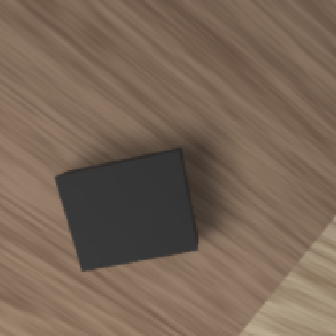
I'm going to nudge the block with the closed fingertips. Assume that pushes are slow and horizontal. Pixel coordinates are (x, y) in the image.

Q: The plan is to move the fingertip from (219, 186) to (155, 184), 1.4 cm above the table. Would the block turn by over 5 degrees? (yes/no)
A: yes
